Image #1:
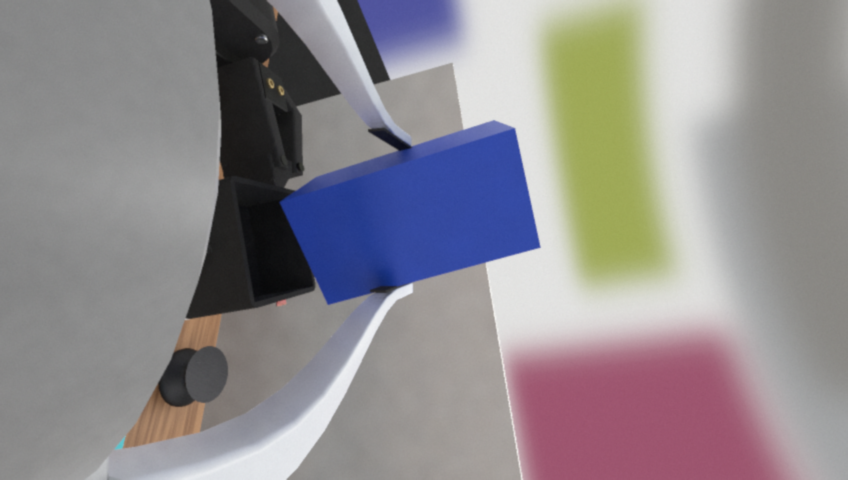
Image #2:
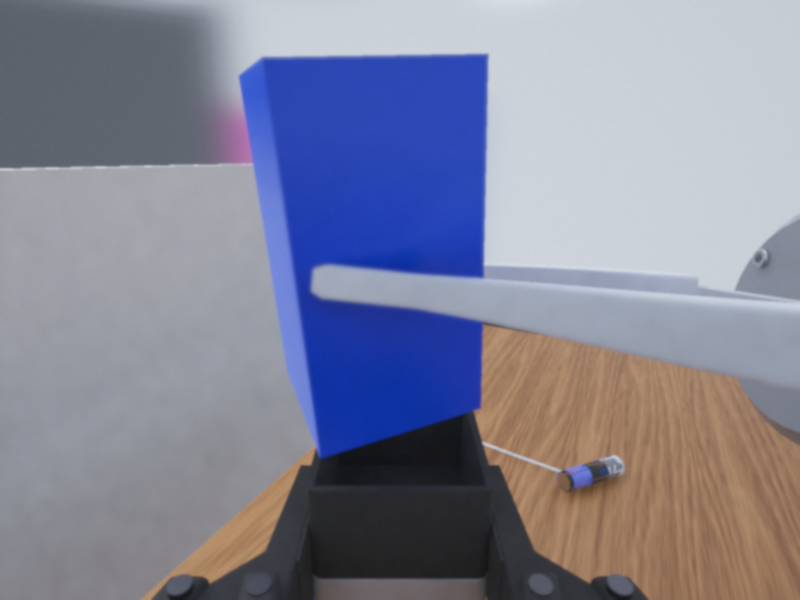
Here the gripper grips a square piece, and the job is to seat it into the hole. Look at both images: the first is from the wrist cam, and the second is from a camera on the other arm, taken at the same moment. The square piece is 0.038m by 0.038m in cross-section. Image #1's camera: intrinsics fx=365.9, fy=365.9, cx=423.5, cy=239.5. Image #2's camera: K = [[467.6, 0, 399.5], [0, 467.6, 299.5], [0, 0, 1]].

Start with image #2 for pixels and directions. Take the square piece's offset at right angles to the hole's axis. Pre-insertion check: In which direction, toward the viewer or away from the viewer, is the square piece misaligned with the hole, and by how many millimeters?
Away from the viewer, 1 mm

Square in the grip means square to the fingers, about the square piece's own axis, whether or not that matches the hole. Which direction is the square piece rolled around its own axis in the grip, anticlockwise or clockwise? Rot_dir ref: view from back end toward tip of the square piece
anticlockwise

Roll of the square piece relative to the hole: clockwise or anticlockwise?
anticlockwise

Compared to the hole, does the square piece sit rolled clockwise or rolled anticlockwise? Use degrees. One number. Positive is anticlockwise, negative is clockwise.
23

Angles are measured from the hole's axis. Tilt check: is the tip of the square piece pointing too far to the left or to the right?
right

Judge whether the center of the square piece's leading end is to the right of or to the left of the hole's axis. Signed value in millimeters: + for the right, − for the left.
-6

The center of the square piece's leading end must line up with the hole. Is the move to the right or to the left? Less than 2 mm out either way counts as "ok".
right

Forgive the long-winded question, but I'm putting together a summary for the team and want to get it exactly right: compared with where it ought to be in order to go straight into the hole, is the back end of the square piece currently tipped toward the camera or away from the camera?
Toward

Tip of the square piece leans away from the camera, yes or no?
Yes

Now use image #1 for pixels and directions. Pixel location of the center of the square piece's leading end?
(321, 235)

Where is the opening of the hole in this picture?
(279, 241)

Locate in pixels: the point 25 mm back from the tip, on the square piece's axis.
(384, 216)

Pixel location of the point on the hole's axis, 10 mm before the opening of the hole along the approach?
(304, 236)

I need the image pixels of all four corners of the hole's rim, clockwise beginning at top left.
(234, 181), (297, 195), (313, 286), (254, 302)

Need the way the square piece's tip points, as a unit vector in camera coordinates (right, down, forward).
[-0.95, 0.27, 0.13]

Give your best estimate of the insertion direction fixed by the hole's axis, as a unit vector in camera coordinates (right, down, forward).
[-0.97, 0.18, 0.18]

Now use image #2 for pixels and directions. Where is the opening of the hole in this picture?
(399, 435)

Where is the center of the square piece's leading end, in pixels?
(376, 388)

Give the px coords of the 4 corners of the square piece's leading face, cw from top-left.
(287, 371), (413, 340), (481, 408), (320, 458)

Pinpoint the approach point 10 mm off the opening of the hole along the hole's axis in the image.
(399, 401)

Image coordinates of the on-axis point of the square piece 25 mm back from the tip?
(368, 296)

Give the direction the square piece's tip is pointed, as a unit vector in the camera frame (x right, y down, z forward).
[0.05, 0.92, 0.39]

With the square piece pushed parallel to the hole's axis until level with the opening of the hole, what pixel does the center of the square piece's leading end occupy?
(376, 434)

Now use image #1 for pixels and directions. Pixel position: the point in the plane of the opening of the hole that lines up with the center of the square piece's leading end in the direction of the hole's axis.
(288, 242)
